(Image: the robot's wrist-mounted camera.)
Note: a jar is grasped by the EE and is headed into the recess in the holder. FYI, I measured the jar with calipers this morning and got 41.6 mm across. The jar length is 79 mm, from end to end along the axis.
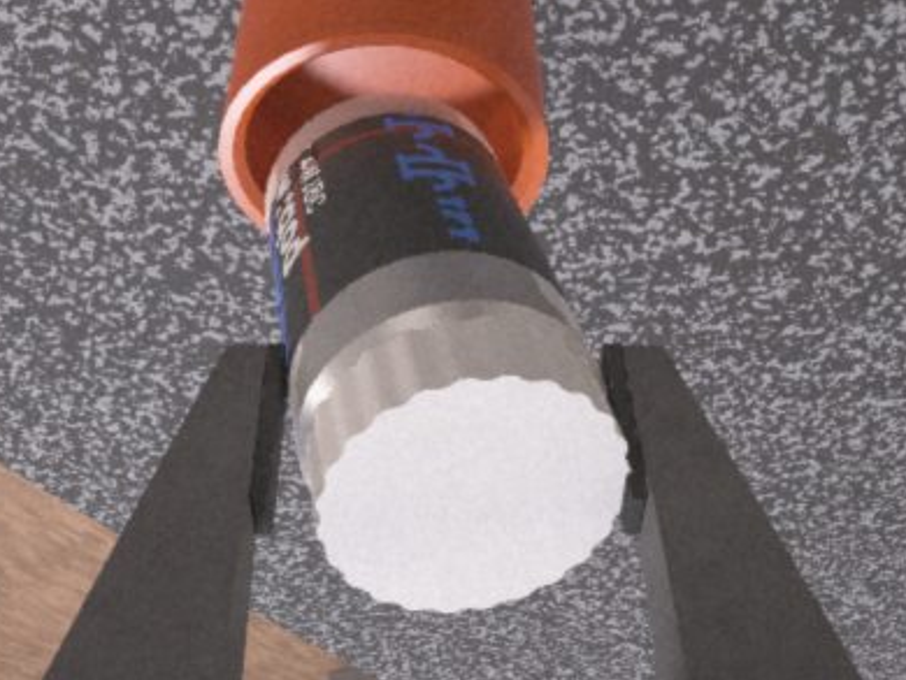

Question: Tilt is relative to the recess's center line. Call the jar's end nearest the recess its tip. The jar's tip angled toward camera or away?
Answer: away

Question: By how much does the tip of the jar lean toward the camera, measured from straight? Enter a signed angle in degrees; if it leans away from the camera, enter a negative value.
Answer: -18.2°

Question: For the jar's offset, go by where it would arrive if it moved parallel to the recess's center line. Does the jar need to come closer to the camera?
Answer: Yes.

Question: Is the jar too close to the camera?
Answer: No.

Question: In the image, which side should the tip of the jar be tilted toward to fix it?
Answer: Right
